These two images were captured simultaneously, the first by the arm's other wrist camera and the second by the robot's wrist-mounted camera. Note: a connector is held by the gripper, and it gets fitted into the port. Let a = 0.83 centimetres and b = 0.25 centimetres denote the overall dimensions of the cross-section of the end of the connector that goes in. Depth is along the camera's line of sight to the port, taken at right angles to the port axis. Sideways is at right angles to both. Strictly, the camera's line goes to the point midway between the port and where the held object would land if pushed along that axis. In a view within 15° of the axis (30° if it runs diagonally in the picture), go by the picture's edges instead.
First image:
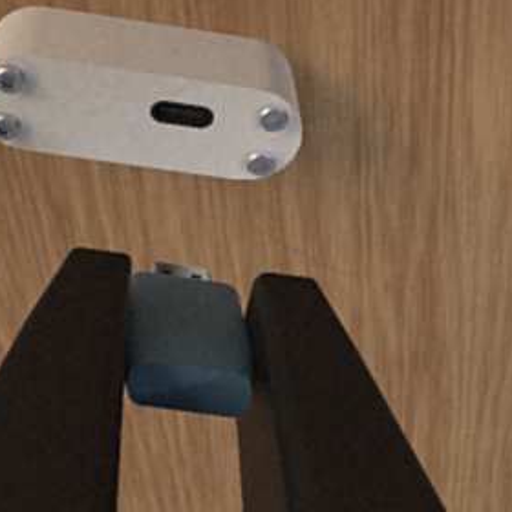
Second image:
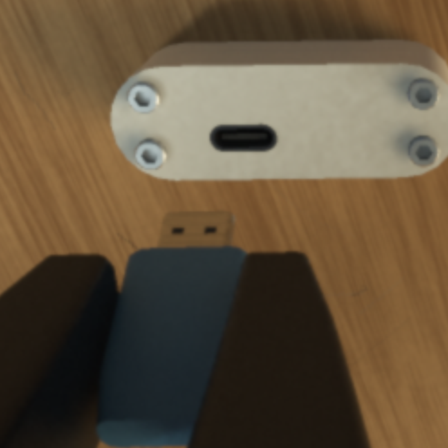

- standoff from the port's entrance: 33.5 mm
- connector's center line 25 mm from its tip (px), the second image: (167, 399)
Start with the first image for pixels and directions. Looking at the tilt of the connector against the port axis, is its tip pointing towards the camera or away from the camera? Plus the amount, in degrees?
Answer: away, 21.6°
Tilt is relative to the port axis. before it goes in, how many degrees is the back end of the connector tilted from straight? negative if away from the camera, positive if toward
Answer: +21.6°
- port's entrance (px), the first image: (182, 114)
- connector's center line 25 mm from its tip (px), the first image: (187, 370)
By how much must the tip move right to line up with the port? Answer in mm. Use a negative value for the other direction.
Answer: 0.3
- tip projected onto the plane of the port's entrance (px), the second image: (243, 129)
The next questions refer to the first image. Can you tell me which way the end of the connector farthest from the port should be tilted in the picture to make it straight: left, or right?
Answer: Left
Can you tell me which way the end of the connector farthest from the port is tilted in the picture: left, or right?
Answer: Right
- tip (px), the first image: (178, 273)
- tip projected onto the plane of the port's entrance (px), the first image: (180, 121)
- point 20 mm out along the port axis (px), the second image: (220, 186)
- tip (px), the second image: (199, 217)
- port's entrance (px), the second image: (243, 138)
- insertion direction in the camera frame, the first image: [0.00, -0.53, 0.85]
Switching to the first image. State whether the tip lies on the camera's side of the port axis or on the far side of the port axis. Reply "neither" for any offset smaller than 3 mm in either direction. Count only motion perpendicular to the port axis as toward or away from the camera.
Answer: neither
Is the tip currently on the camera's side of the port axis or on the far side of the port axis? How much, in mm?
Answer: far side, 1.4 mm
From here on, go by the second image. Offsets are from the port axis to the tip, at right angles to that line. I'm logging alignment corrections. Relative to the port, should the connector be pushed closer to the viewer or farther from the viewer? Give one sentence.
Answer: It should be pushed farther from the viewer.
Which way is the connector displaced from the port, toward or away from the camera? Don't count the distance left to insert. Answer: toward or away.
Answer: toward
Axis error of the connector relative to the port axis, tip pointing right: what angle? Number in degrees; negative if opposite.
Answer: -11.2
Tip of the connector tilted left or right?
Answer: Left
